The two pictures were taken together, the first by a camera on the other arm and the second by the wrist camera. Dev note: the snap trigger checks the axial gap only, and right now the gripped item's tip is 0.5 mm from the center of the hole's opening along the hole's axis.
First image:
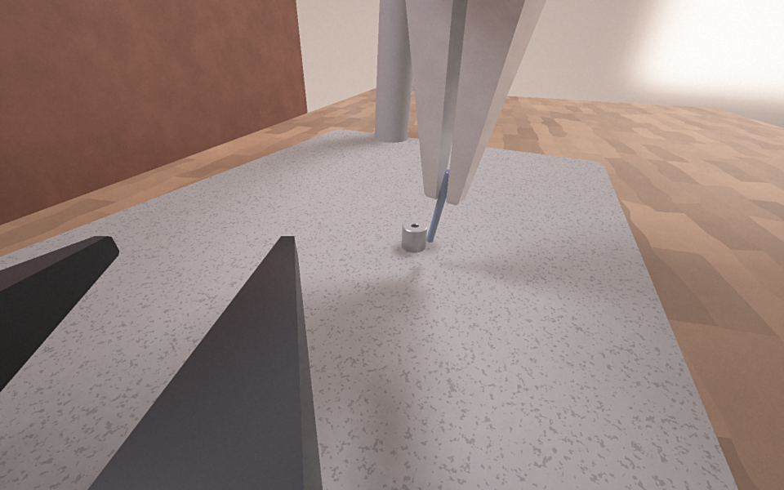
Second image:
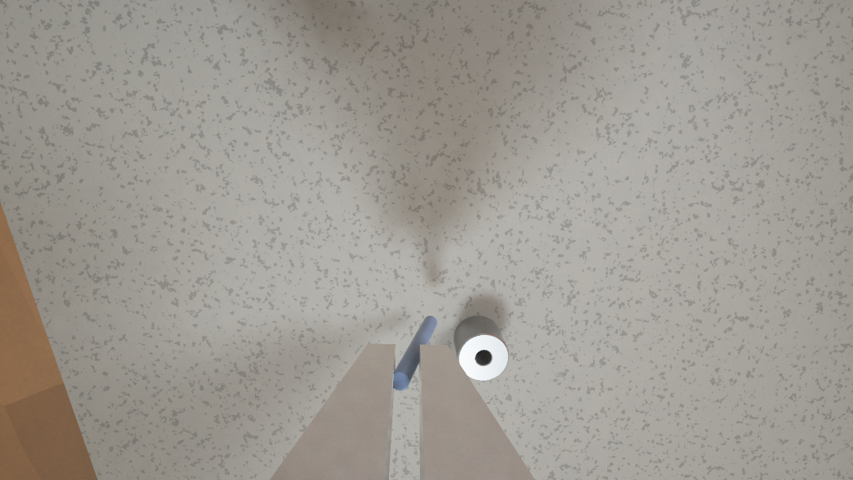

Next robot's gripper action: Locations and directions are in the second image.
Tilt the gripped item's back end 10° right and 8° to the far side, pivoting on its tip. Shift the gripped item 13.1 mm right and 15.7 mm to the far side. Then push it straight in.
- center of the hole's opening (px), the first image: [414, 225]
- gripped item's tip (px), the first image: [429, 240]
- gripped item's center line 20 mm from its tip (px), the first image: [437, 213]
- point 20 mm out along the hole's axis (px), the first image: [416, 196]
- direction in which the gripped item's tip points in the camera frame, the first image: [-0.14, 0.74, 0.66]
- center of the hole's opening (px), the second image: [483, 358]
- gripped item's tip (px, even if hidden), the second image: [430, 322]
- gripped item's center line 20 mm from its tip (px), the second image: [419, 343]
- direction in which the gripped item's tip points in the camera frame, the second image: [0.16, -0.13, 0.98]
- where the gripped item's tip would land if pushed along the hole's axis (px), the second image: [430, 321]
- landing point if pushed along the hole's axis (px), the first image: [429, 241]
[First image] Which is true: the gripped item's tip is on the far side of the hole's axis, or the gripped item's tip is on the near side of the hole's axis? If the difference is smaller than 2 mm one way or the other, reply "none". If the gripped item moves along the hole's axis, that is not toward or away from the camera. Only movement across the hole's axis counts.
near side
